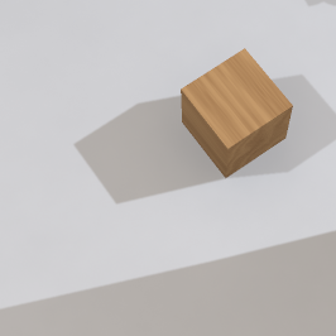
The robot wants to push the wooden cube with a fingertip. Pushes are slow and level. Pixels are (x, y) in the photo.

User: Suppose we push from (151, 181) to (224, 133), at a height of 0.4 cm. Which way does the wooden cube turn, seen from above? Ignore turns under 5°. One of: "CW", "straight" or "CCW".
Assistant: straight

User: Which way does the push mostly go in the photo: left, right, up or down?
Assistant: right
